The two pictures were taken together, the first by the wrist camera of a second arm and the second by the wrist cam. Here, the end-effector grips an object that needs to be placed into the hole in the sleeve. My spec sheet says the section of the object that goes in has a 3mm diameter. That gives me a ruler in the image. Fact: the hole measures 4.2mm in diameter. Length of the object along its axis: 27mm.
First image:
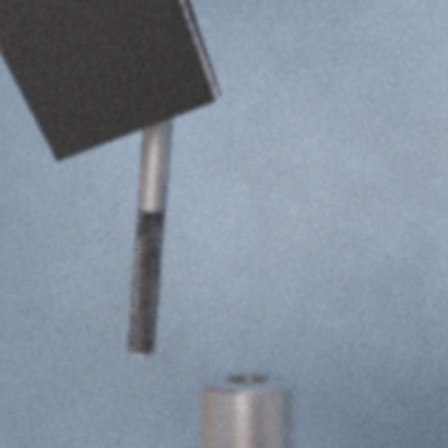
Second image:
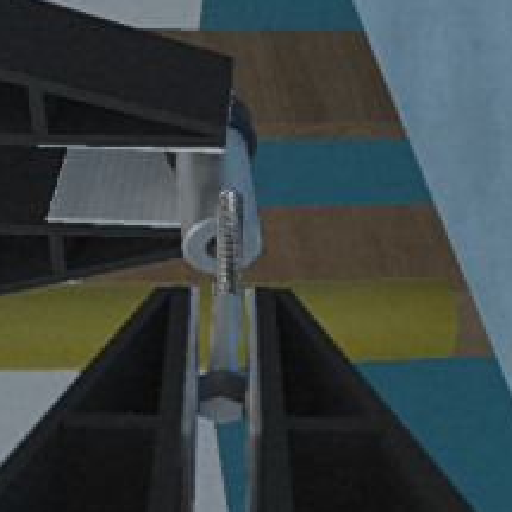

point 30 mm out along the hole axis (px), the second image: (247, 464)
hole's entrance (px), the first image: (246, 379)

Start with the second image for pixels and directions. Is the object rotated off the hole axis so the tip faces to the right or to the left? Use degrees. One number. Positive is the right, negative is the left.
8

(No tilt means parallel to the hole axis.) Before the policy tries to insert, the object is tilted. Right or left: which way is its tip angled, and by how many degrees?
Right, 8 degrees
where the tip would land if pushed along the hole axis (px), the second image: (229, 183)
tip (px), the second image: (231, 197)
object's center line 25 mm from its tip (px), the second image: (222, 390)

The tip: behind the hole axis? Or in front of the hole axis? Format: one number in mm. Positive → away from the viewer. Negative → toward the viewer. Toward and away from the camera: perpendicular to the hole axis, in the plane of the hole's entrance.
-10

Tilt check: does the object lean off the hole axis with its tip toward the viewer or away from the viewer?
toward

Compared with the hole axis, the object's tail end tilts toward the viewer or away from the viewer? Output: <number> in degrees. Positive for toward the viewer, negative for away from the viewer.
-5
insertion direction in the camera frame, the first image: [0.01, 1.00, 0.04]
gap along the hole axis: 2 mm
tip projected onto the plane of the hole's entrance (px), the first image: (140, 377)
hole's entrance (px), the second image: (222, 247)
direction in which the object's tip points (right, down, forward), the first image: [-0.09, 0.98, 0.17]

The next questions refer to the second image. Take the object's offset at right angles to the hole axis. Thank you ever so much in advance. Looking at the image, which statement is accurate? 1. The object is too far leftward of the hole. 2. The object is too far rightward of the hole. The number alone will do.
2

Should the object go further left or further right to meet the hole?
left
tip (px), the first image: (140, 351)

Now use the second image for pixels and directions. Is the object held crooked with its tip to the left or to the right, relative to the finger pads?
right
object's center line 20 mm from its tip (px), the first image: (156, 150)
